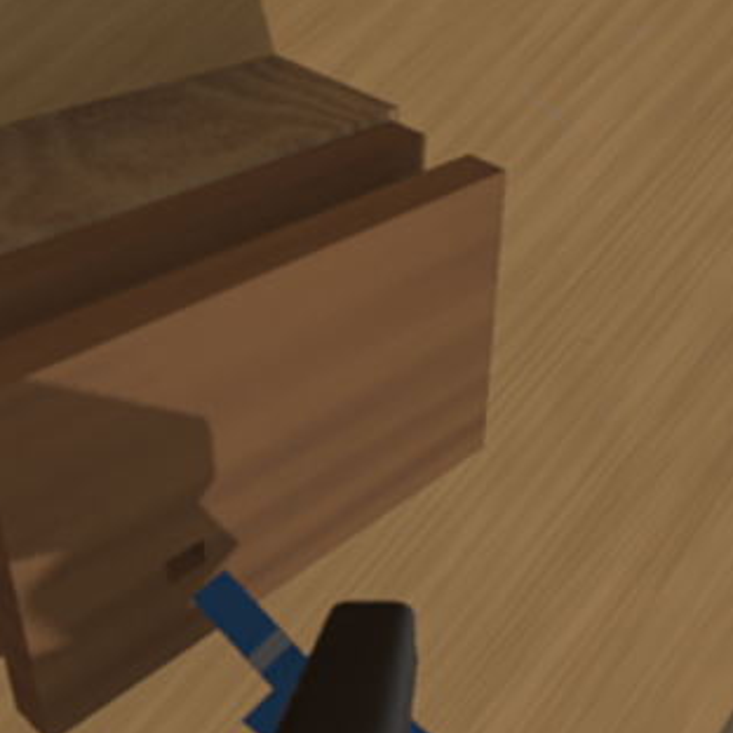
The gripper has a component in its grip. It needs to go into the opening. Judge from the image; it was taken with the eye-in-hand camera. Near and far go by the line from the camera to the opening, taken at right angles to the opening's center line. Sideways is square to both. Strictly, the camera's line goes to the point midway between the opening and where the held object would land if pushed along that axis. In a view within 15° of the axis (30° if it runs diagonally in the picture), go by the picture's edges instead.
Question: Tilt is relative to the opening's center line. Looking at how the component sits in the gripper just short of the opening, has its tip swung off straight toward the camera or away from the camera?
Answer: Its tip has swung 20° toward the camera.
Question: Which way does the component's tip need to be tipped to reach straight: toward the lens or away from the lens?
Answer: Away from the lens, by 20°.
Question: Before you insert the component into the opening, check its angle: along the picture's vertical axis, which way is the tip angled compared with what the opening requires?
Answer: Up
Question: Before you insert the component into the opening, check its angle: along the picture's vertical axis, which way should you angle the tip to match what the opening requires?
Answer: Down
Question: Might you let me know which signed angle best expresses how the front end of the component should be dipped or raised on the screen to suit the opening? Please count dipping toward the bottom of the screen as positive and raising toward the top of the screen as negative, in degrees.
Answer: +8°
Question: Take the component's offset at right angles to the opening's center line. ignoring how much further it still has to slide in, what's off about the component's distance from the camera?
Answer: it's too far
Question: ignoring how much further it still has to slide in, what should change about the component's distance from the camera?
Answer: make it closer
